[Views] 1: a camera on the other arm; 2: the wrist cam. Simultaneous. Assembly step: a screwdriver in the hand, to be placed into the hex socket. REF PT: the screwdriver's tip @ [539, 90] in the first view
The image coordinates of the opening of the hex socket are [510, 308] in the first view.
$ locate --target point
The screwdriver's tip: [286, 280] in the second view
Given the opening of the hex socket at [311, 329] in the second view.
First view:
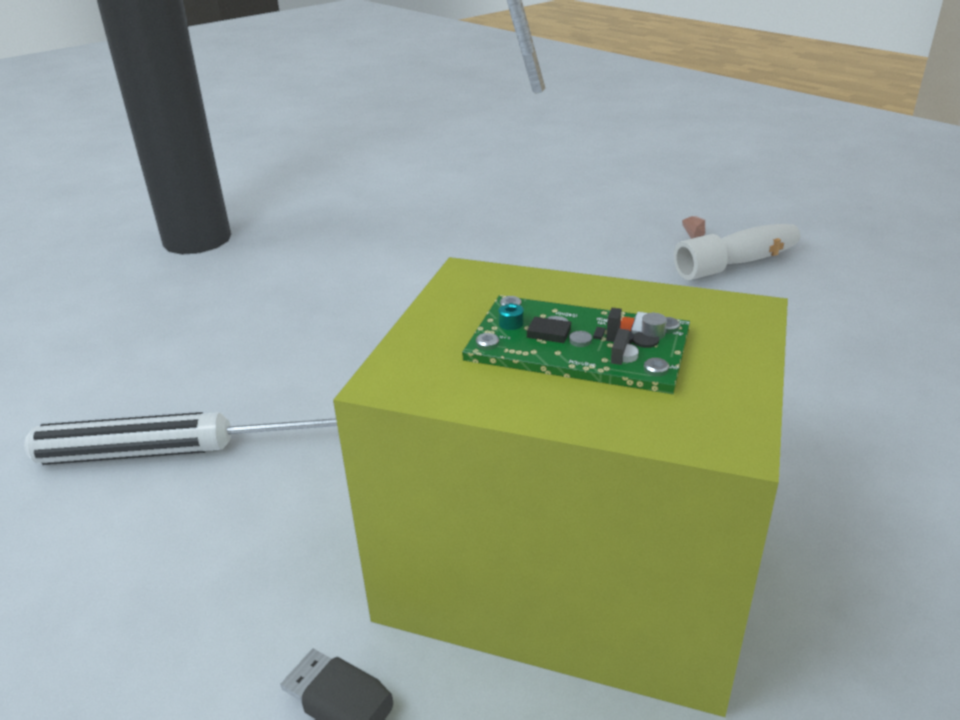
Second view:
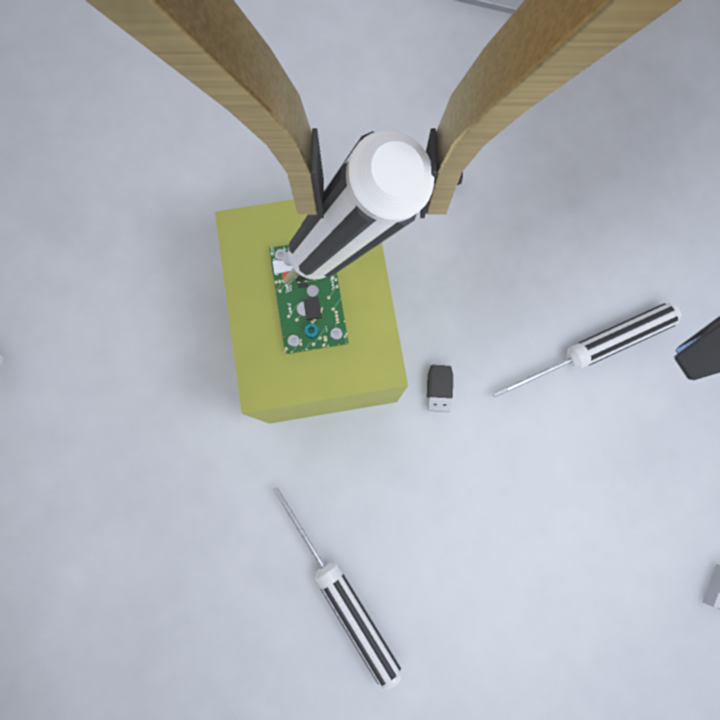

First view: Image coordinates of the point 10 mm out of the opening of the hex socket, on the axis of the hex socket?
[510, 277]

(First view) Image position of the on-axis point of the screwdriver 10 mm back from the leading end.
[528, 51]

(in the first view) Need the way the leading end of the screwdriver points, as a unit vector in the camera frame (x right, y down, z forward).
[0.30, 0.70, 0.65]

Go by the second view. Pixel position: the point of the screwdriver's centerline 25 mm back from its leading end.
[296, 271]

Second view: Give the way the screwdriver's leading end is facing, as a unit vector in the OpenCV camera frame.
[-0.26, 0.00, 0.97]

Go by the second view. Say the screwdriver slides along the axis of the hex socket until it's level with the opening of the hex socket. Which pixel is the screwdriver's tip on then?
[302, 317]

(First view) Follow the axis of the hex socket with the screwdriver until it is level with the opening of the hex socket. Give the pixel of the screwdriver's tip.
[538, 305]

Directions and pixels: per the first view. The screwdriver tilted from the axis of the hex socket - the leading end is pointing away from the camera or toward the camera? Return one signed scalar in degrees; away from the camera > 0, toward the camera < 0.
10

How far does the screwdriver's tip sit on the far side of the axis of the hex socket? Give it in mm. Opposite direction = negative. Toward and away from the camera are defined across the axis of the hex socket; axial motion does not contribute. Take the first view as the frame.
1.4

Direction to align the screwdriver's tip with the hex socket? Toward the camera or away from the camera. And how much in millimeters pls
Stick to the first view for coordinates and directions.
1.4 mm toward

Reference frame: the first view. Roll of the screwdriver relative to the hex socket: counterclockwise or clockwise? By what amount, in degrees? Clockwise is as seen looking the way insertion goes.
Can't tell exactly from this view: probably between 6° counterclockwise and 41° counterclockwise. A closer look or another angle would help.

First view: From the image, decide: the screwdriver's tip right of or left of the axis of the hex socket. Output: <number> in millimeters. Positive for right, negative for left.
7.7

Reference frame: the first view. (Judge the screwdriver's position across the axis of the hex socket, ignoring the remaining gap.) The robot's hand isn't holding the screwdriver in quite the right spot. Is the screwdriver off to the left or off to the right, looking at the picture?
It's off to the right.
